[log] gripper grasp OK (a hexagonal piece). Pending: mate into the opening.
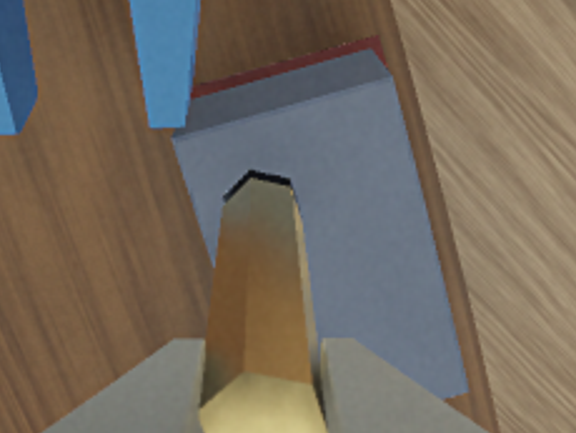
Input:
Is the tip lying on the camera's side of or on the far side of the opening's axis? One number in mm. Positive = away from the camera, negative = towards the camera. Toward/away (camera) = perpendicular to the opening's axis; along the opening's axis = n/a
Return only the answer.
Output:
-1.8
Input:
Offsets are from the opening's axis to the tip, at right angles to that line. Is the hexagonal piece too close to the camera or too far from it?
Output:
Too close
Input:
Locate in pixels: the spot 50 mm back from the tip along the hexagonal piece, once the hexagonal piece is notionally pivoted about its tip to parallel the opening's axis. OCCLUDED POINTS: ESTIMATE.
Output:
(263, 334)
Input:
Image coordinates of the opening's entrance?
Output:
(261, 206)
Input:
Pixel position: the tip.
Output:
(262, 215)
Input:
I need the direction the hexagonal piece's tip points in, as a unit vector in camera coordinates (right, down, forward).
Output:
[0.01, -0.17, 0.99]
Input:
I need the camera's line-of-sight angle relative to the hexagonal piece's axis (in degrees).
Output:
20.2°
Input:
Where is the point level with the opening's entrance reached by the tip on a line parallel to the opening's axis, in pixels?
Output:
(262, 198)
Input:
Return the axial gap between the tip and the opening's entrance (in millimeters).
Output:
10.2 mm
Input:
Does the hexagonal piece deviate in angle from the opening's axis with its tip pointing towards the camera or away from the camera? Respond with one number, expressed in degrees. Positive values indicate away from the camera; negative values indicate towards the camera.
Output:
0.0
